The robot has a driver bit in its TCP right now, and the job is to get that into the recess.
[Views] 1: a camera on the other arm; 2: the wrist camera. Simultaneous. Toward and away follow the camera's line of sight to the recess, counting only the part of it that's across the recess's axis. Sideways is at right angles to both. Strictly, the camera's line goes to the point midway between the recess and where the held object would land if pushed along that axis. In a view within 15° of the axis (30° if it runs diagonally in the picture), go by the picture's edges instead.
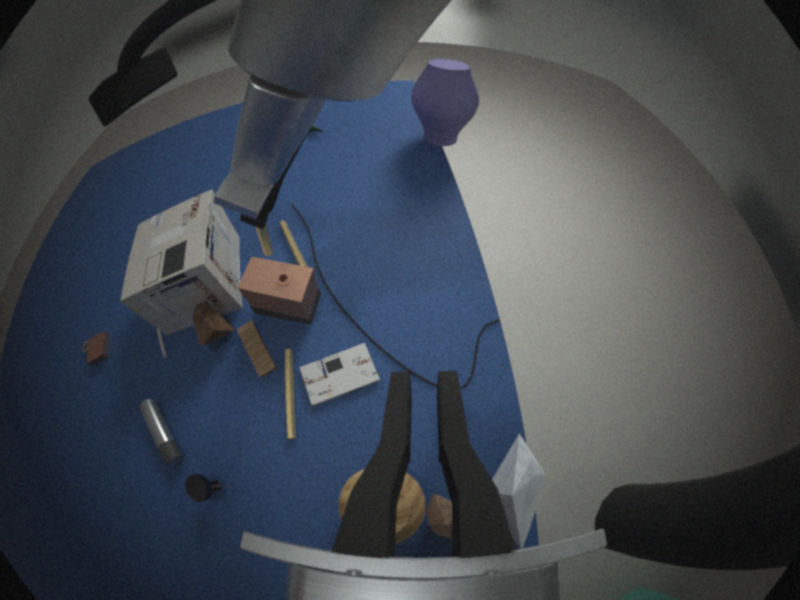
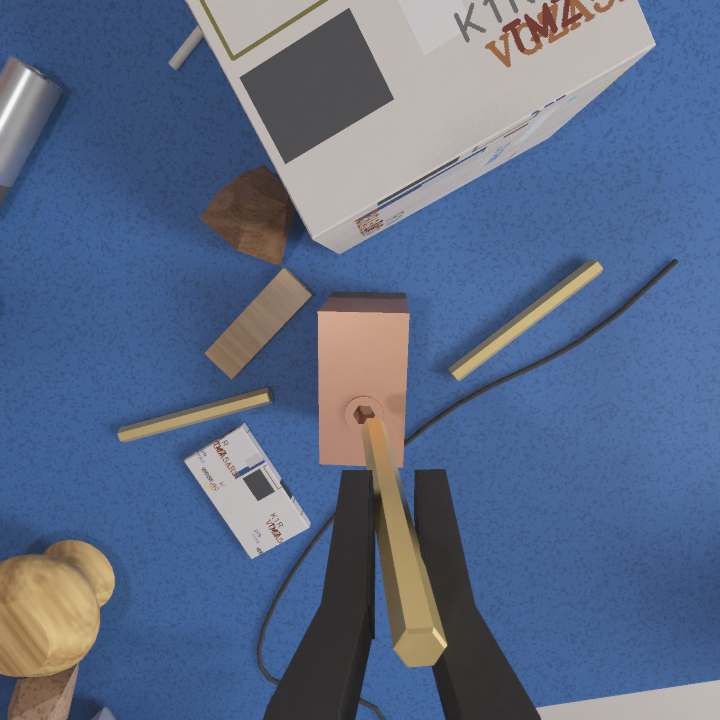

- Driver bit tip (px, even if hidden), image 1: (269, 253)
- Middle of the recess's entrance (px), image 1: (283, 277)
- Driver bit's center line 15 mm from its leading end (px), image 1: (265, 239)
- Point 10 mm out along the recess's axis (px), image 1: (280, 271)
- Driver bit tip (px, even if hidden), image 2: (373, 427)
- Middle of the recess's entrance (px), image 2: (364, 414)
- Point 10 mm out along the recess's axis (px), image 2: (362, 425)
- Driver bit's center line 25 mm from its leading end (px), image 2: (381, 465)
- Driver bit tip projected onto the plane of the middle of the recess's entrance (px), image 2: (375, 396)
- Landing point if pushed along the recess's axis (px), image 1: (277, 272)
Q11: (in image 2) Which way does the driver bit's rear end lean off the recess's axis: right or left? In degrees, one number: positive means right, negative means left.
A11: 6
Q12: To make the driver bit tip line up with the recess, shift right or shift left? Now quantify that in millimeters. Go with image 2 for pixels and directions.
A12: 3.7 mm left
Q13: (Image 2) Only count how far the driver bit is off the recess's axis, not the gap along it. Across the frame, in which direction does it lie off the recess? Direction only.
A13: right
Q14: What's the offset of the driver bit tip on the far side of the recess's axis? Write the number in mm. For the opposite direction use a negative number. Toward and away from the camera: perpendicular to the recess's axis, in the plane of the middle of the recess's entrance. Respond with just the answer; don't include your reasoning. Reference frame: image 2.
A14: -7.8
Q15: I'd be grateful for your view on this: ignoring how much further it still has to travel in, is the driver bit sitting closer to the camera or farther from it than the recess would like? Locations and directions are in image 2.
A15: closer
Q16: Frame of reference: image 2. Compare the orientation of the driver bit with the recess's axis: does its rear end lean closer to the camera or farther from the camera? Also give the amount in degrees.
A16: 1 deg closer
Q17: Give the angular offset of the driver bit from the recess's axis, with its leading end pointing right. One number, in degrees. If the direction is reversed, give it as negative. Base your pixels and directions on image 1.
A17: -4
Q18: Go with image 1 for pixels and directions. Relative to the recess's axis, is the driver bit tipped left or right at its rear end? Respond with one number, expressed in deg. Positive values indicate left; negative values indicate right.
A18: -4
